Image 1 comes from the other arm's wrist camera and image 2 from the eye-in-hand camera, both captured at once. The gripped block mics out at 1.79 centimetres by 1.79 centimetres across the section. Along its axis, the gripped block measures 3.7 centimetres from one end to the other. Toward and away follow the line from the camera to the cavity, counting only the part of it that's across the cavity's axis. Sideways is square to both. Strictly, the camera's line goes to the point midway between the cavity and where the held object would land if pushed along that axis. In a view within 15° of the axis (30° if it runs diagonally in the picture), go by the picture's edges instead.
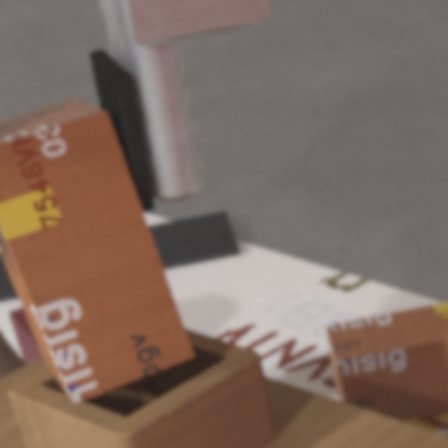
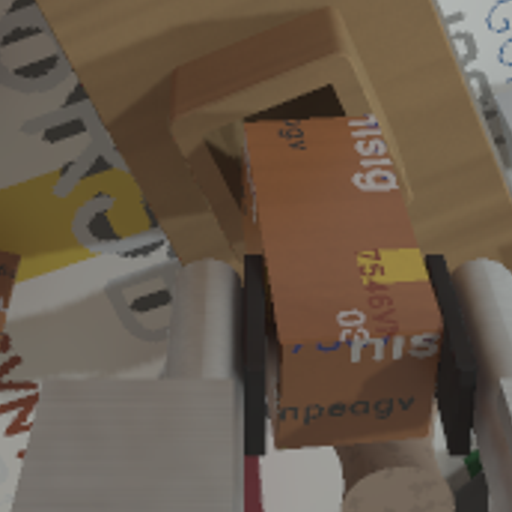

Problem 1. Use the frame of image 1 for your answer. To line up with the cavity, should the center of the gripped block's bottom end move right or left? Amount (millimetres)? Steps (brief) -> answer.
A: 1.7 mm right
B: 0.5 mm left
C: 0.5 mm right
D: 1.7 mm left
Tip at (121, 364), cavity at (134, 371)
Gap along the axis ≈ 2.0 mm
Pushed straight in, it lands at (124, 376)
Its miss has a component of 11.7 px left
Scale that way ≈ 7.02 px/mm
Offset = 11.7 / 7.02 = 1.7 mm
Answer: A

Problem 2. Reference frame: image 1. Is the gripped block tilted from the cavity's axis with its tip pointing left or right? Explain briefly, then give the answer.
Tip at (121, 364)
30 mm back along its center line: (45, 169)
If it were straight, that would be at (68, 171)
The difference has a component of 21.5 px left
At about 7.67 px/mm, that's 21.5 / 7.67 = 2.8 mm
Its rear end leans asin(2.8 / 30) = 5° that way, so its tip points right
Answer: Right

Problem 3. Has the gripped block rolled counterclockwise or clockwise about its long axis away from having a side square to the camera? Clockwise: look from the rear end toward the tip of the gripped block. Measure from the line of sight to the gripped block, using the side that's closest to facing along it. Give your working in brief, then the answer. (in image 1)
Across its tip, its midline runs from (61, 387) to (178, 342)
Square to the camera, that would run from (60, 385) to (180, 344)
So it's rolled about 7° counterclockwise
Answer: Counterclockwise

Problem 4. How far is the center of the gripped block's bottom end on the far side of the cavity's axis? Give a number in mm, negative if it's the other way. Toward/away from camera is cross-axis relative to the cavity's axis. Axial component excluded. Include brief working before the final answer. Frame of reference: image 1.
Image 1: tip at (121, 364), cavity at (134, 371)
Image 2: tip at (306, 168), cavity at (292, 164)
Let g be the gap along the axis, d the offset away from image 1's camera, and s the offset to the right in image 1
s ≈ -1.7 mm
In image 1 it looks 1.3 mm out along the axis: 0.89 g + 0.45 d = 1.3
In image 2 it looks 0.8 mm out along the axis: 0.55 g + 0.8 d - 0.25 s = 0.8
Solving: g = 1.9 mm, d = -0.8 mm
Answer: -0.8

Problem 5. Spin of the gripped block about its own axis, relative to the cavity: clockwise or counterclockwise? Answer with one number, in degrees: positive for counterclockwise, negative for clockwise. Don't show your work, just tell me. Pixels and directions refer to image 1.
-24

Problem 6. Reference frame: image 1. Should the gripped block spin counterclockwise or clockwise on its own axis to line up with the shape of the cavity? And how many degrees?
24 deg counterclockwise

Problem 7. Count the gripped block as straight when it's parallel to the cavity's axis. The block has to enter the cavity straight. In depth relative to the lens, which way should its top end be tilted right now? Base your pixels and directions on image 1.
Toward the lens

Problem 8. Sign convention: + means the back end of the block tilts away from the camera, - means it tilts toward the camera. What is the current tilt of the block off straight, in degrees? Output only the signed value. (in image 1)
+7
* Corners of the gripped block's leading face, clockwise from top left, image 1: (49, 371), (162, 328), (195, 358), (74, 405)
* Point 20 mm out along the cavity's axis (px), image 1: (101, 247)
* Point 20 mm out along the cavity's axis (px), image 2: (305, 255)
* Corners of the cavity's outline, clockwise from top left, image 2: (200, 134), (331, 83), (382, 193), (256, 241)
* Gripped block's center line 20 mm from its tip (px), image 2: (331, 278)
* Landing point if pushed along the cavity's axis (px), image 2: (305, 160)
